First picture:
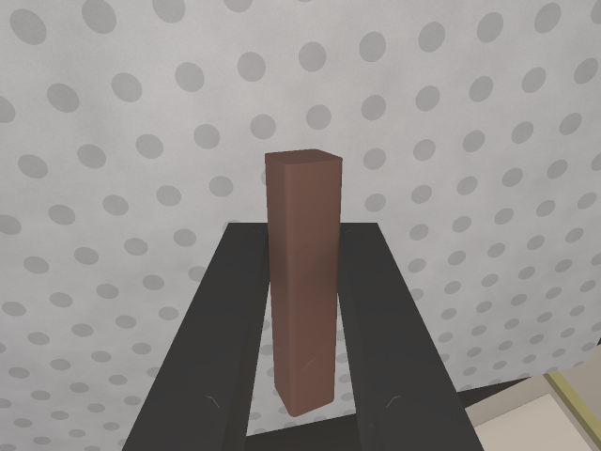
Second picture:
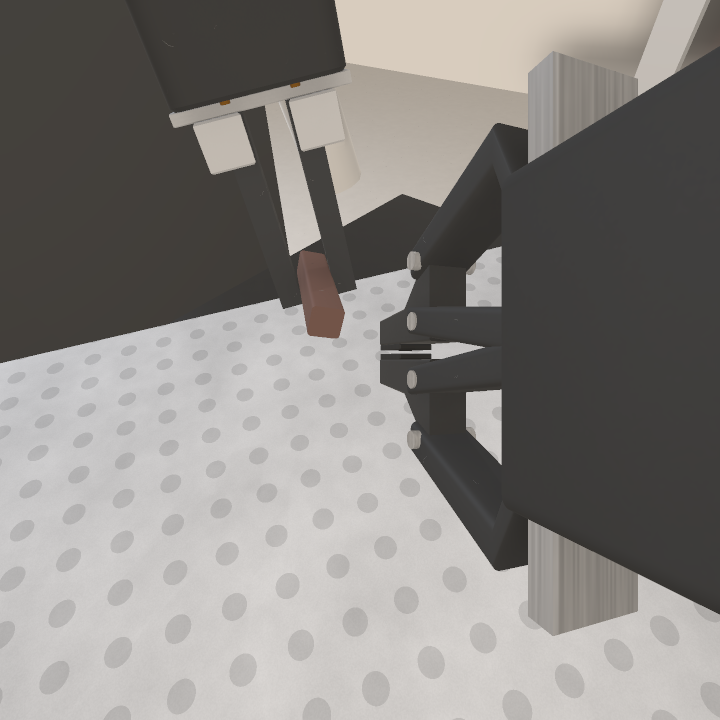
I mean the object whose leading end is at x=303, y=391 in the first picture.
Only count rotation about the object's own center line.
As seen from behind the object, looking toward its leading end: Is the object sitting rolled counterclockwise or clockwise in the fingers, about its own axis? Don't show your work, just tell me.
Counterclockwise

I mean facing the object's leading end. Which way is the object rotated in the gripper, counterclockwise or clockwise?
Clockwise
